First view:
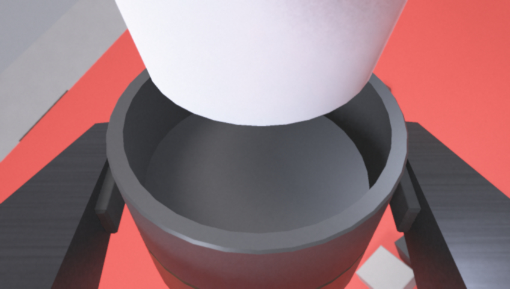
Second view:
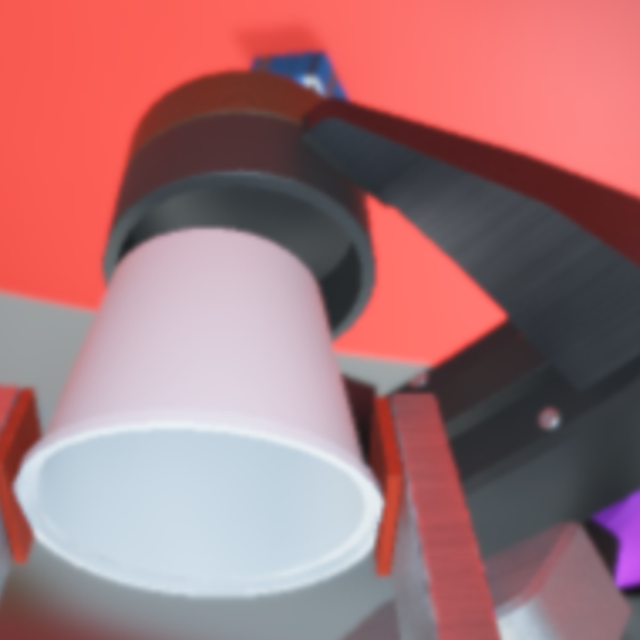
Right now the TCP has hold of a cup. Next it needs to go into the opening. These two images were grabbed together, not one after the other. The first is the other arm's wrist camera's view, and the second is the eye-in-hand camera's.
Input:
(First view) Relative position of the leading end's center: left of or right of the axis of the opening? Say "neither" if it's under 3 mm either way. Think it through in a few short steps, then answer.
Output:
Leading end at (259, 44), opening at (257, 114)
Gap along the axis ≈ 10.4 mm
Pushed straight in, it lands at (259, 92)
Its miss has a component of 1.9 px right
Scale that way ≈ 5.61 px/mm
Offset = 1.9 / 5.61 = 0.3 mm
Final answer: neither
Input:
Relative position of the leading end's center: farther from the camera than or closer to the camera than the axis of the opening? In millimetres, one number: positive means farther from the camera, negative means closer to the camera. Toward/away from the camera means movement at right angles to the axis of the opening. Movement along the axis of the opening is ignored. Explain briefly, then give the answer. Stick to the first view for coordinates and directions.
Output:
The first view: leading end at (259, 44), opening at (257, 114)
The second view: leading end at (214, 308), opening at (238, 282)
Let g be the gap along the axis, d the offset away from the first view's camera, and s the offset to the right in the first view
s ≈ 0.3 mm
In the first view it looks 11.3 mm out along the axis: 0.71 g + 0.7 d = 11.3
In the second view it looks 4.7 mm out along the axis: 0.71 g - 0.46 d - 0.54 s = 4.7
Solving: g = 10.4 mm, d = 5.6 mm
Final answer: 5.6
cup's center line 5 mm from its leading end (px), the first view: (260, 16)
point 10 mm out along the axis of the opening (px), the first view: (257, 67)
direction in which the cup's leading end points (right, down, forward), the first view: [0.00, 0.66, 0.76]
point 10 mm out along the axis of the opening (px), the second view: (237, 322)
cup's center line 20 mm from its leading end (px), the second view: (207, 402)
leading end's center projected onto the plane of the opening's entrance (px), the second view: (217, 266)
